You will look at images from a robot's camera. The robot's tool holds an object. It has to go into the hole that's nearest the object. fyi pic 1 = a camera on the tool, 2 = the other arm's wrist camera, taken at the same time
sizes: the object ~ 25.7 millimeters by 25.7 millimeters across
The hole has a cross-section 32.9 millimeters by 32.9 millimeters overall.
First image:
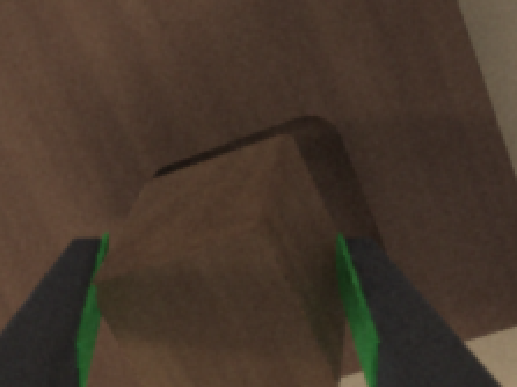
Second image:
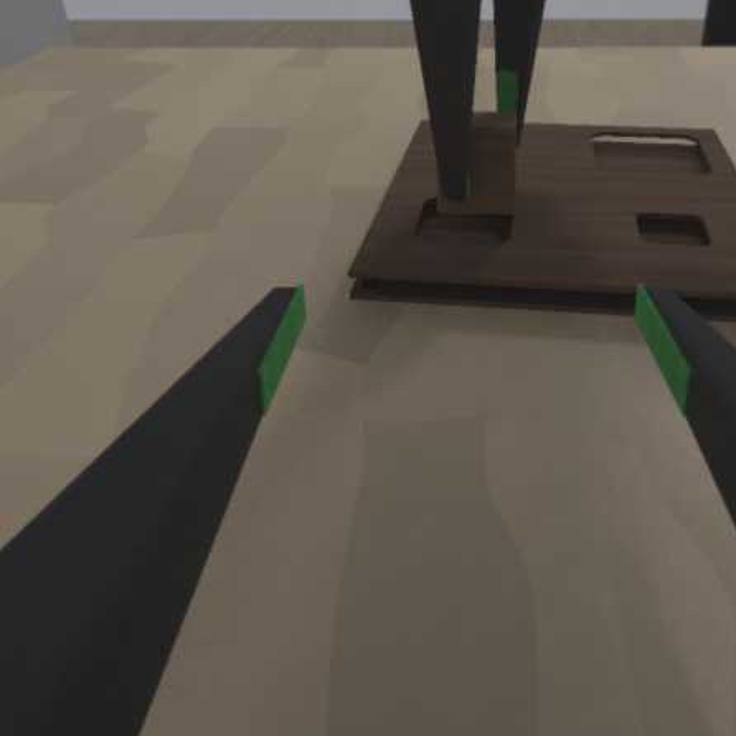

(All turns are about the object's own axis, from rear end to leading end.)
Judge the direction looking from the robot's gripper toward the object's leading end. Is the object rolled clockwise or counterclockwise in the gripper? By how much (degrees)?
counterclockwise, 26°
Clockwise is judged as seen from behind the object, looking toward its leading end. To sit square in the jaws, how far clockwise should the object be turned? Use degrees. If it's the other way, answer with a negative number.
+26
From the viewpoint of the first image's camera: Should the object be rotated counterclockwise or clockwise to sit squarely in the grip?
clockwise
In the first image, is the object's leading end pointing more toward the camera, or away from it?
away
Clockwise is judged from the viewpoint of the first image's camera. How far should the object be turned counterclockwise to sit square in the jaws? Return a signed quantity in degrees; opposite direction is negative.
-26
